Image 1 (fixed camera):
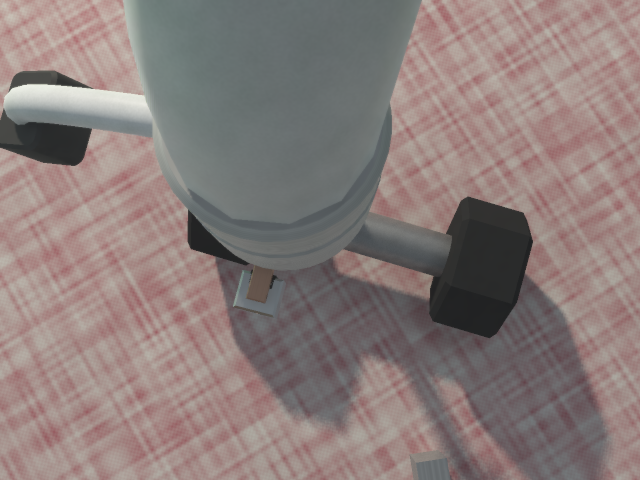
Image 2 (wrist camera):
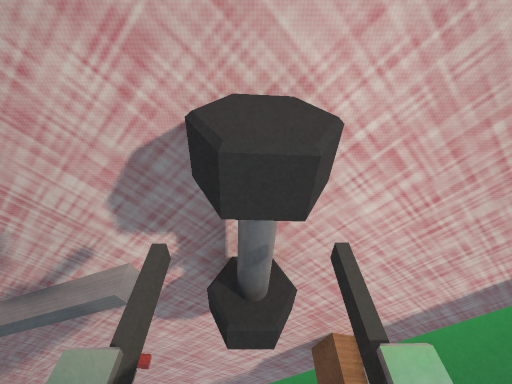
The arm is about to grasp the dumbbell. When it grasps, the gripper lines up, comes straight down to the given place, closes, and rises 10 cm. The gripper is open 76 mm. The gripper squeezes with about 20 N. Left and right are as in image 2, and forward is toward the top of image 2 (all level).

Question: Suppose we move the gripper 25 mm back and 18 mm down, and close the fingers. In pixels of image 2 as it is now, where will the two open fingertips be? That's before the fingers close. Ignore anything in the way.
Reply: (186, 254) and (316, 253)

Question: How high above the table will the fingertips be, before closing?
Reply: 46 mm

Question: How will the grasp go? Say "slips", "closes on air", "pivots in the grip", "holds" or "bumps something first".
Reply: closes on air

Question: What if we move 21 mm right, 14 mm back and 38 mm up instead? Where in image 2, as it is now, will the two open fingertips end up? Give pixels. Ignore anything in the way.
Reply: (207, 353) and (407, 350)

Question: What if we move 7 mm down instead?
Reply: (173, 239) and (329, 239)

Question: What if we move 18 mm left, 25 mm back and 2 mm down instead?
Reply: (146, 279) and (289, 278)

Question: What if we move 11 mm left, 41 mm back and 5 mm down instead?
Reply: (167, 290) and (297, 289)

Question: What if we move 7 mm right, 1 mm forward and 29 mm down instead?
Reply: (195, 207) and (331, 206)

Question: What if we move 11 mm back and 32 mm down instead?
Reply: (187, 219) and (314, 219)

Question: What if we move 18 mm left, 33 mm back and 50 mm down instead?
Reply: (173, 224) and (280, 224)

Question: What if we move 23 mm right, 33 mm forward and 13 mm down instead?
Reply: (215, 174) and (393, 174)
